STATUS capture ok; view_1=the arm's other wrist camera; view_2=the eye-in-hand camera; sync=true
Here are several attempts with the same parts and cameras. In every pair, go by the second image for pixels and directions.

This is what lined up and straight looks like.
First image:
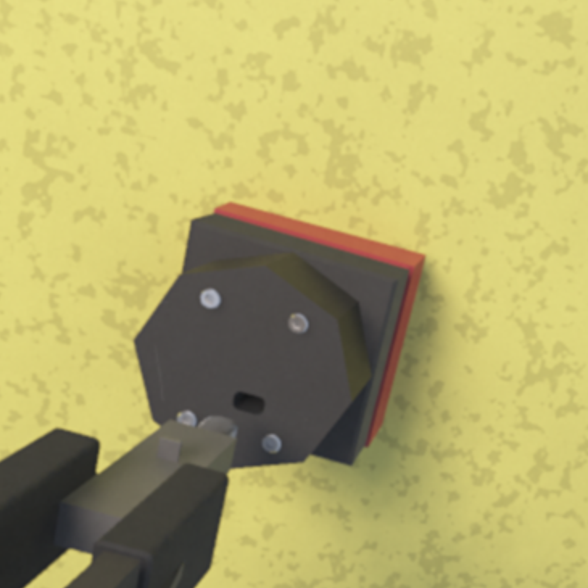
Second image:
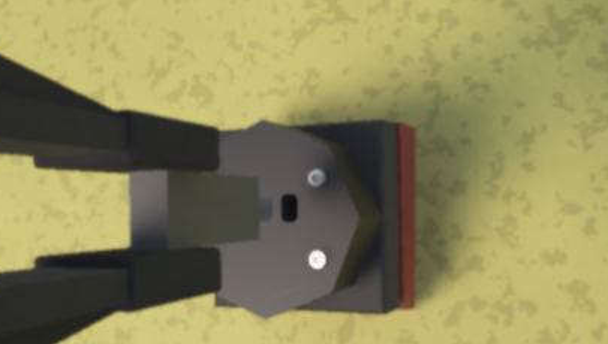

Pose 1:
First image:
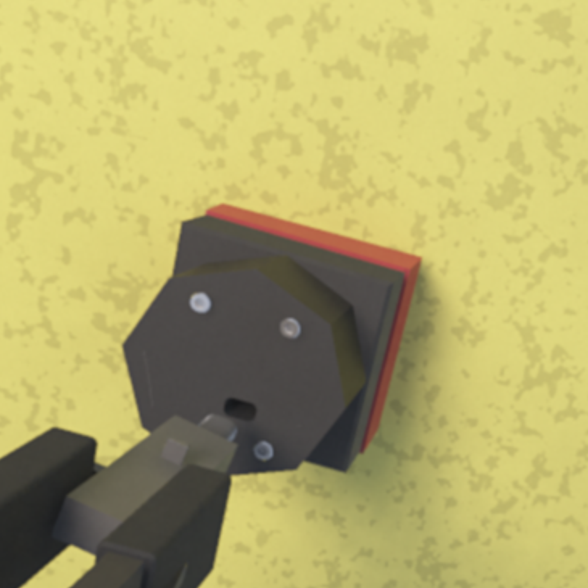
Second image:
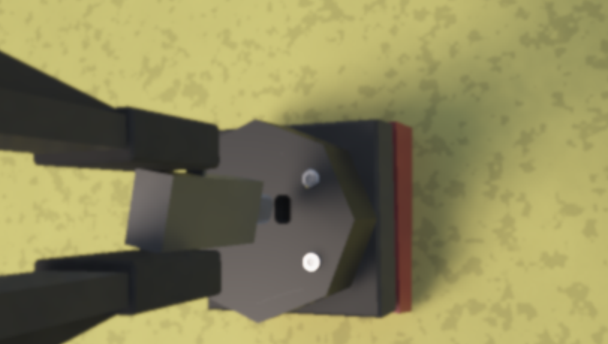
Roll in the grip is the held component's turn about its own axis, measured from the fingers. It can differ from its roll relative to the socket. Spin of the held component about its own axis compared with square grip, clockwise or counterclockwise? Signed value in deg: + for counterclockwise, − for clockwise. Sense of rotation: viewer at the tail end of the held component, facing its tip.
-11

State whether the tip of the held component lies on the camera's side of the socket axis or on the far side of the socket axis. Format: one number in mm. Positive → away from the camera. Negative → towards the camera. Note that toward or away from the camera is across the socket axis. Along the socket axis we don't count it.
+0.1

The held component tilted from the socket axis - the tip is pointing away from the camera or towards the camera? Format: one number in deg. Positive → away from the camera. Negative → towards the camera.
0

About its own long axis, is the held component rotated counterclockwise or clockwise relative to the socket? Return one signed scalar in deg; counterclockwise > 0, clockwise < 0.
-11

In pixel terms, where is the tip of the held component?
(267, 208)

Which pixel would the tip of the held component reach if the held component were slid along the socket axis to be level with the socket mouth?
(282, 208)

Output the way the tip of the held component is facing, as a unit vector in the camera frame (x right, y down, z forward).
[0.40, 0.01, 0.92]

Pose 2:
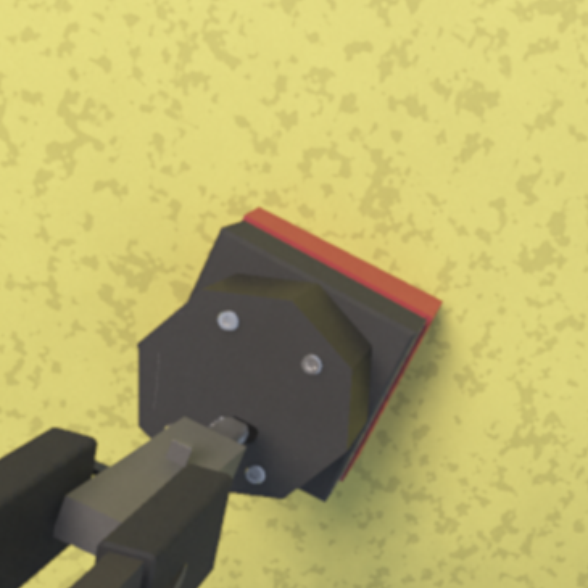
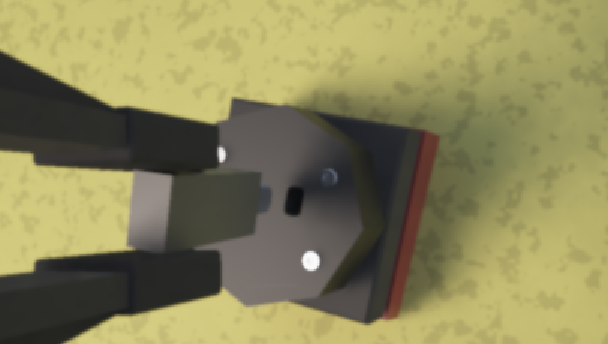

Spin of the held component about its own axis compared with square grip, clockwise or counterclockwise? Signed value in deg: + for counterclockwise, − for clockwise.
-10

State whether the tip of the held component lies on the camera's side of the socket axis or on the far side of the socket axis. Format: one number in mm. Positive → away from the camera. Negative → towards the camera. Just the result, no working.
+4.2

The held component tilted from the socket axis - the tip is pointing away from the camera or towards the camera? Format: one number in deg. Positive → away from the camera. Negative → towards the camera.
+1

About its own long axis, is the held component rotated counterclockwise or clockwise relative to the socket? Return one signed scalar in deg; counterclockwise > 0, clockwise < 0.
+3

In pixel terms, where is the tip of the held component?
(266, 197)

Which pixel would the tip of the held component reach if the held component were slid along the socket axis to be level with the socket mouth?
(278, 198)

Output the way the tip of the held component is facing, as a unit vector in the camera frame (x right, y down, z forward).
[0.39, -0.04, 0.92]

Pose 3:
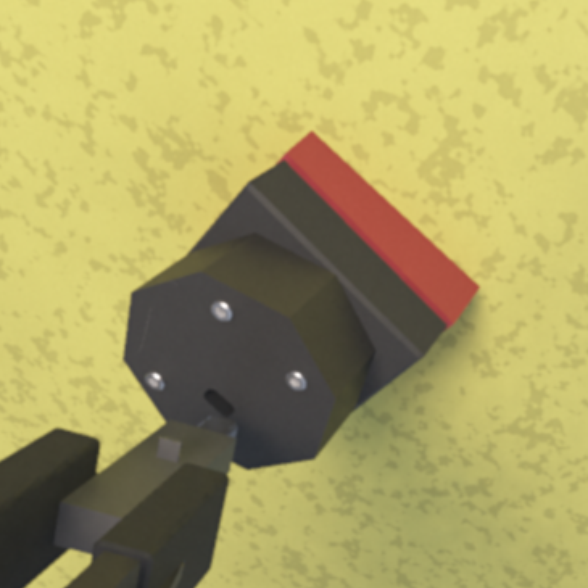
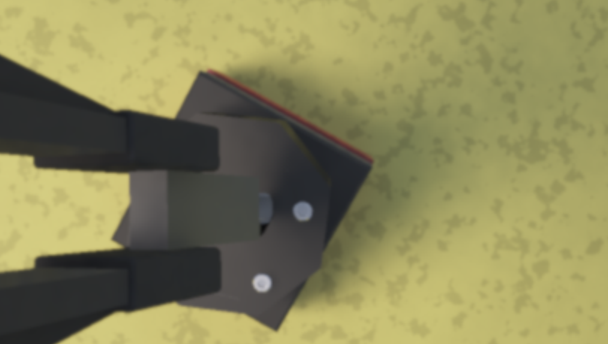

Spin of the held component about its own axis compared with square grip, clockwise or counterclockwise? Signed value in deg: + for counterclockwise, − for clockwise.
0

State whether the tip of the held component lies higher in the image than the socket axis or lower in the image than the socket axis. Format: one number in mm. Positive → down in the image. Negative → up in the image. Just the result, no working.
-3.6

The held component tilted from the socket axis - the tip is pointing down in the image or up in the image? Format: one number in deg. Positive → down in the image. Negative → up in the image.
+8

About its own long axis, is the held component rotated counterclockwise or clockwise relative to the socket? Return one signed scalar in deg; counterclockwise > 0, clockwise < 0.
+32

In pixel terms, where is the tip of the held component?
(267, 208)

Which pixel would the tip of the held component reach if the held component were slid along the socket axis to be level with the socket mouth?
(268, 206)

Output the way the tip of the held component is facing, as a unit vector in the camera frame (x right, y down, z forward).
[0.40, 0.01, 0.92]

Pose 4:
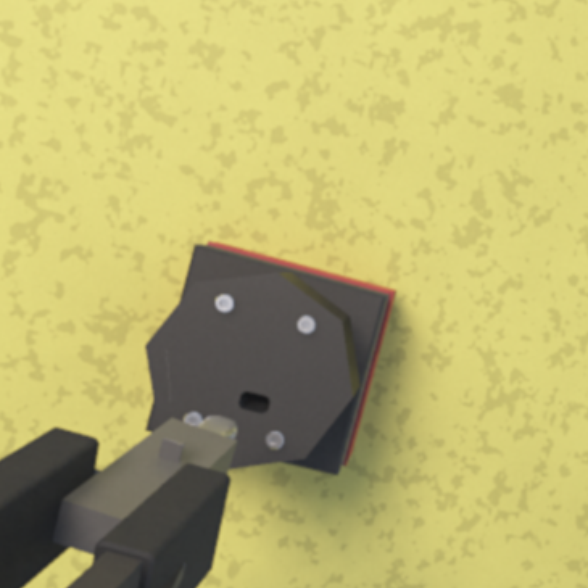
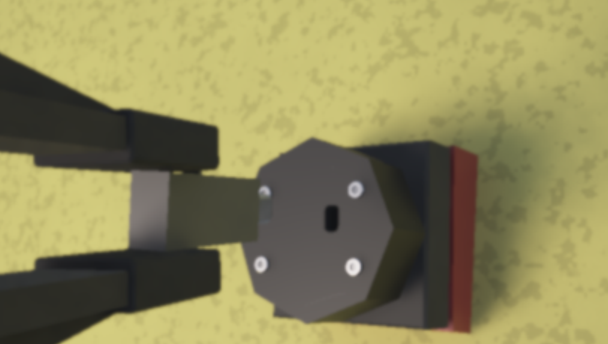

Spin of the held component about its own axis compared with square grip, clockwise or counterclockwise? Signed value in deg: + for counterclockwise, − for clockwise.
-4

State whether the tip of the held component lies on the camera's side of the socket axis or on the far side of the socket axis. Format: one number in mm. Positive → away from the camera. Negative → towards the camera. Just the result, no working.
+0.2

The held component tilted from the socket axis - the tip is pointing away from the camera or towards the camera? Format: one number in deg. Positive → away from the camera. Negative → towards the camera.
+13

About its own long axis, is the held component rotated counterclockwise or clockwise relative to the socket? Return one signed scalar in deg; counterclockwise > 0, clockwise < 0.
-4

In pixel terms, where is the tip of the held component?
(267, 208)

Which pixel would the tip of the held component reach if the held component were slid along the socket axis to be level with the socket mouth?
(331, 218)

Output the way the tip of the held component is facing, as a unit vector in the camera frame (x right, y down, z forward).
[0.40, 0.01, 0.92]
